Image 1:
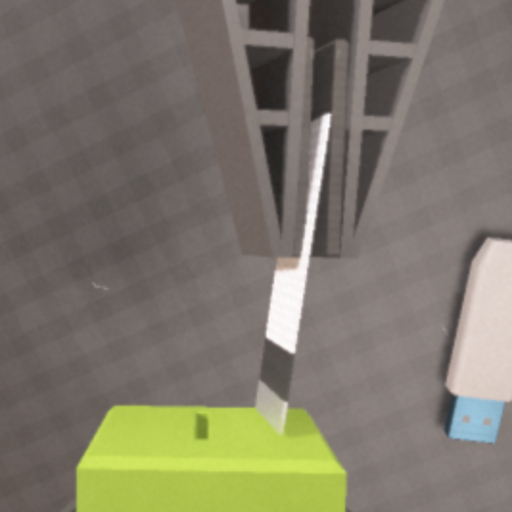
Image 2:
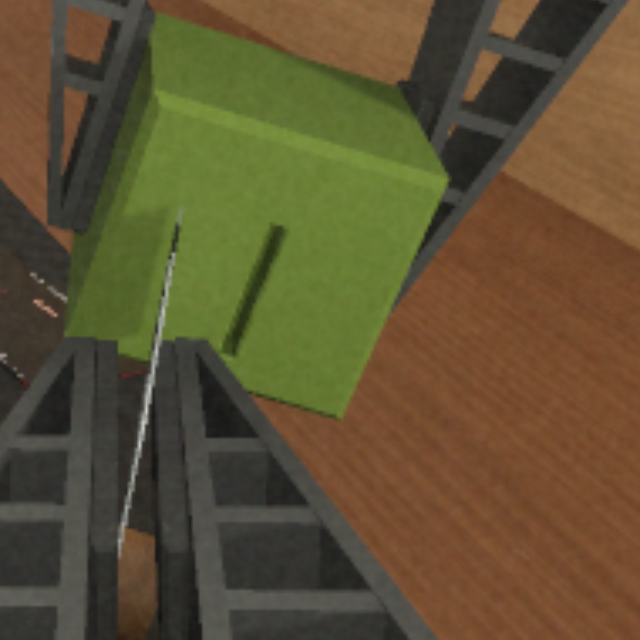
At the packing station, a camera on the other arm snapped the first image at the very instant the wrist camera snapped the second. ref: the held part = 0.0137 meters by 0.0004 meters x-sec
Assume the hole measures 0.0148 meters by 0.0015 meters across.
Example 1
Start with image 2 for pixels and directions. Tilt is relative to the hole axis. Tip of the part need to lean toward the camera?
Yes
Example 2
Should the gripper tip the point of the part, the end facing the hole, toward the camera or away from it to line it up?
Toward the camera
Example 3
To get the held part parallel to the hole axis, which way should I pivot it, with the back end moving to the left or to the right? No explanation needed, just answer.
right
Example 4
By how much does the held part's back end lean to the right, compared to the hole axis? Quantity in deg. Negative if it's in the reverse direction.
-6
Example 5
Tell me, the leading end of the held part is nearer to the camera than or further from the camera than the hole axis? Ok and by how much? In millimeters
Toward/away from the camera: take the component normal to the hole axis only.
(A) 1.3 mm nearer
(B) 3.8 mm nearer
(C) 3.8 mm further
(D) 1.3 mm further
B
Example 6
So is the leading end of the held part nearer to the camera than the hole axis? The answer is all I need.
yes
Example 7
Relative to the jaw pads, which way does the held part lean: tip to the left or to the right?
right
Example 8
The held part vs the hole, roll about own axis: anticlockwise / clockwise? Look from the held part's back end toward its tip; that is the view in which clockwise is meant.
anticlockwise
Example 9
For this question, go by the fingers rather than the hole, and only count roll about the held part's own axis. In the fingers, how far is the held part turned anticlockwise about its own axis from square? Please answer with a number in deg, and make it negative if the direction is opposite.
-10
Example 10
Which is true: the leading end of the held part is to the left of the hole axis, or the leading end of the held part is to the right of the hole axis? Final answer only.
left
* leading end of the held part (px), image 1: (268, 420)
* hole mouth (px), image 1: (202, 424)
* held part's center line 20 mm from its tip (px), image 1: (290, 266)
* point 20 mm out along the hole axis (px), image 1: (204, 269)
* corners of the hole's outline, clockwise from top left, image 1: (196, 411), (207, 411), (208, 438), (196, 438)
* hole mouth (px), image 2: (251, 293)
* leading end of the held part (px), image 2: (168, 271)
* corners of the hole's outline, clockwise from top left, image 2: (270, 226), (285, 230), (233, 358), (219, 354)
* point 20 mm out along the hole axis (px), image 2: (273, 414)
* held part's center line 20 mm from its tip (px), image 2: (149, 380)
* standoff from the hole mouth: 0.7 mm
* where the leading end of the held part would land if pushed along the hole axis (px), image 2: (168, 268)
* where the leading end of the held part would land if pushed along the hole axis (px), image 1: (267, 425)
